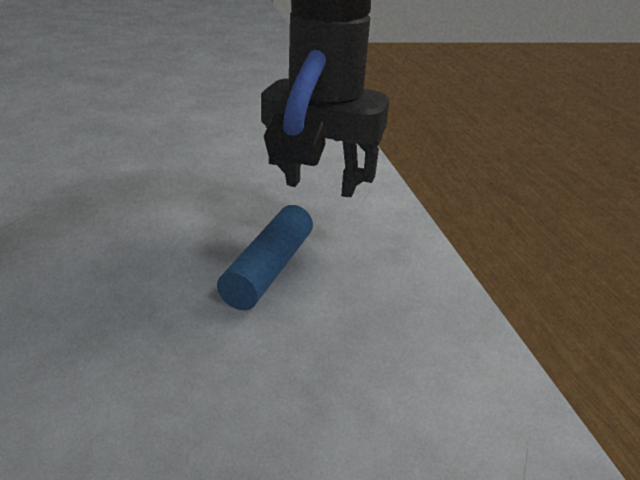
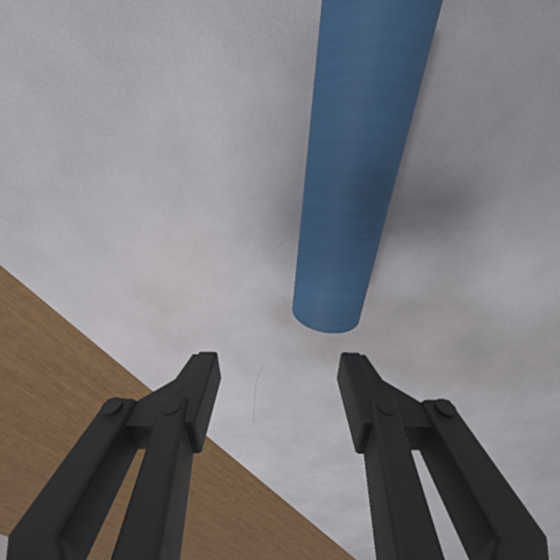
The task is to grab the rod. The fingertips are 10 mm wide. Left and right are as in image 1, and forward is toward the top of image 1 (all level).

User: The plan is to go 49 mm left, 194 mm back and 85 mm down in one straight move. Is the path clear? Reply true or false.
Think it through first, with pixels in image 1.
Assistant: Path of the gripper's tip: (320, 188) to (239, 435)
Height above the table: 59 mm to -25 mm
After 66 mm, a finger hits the rod at (268, 239).
Answer: false
